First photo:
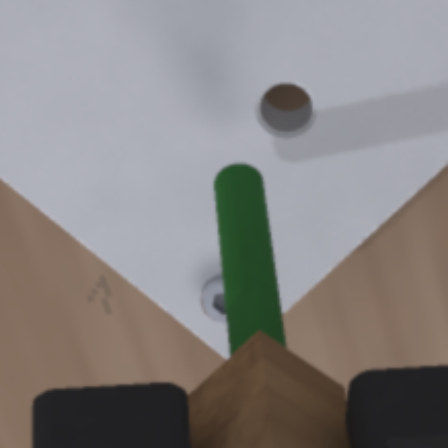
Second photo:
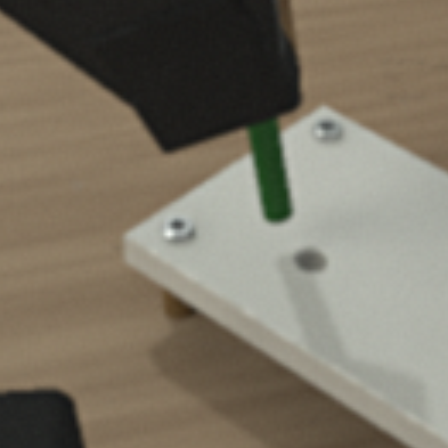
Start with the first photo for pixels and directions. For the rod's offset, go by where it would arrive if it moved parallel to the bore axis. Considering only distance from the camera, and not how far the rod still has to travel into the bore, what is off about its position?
It is too far from the camera
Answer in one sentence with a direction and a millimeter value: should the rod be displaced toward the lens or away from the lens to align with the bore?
It should be displaced 5 mm toward the lens.
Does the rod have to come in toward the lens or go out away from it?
in
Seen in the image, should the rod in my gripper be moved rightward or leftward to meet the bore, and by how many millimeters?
Rightward, 4 mm
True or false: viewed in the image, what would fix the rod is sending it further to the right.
True
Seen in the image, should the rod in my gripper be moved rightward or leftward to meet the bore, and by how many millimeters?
Rightward, 4 mm
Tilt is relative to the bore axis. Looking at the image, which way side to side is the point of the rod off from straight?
Left
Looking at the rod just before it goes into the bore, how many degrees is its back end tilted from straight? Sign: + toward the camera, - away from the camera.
-7.6°
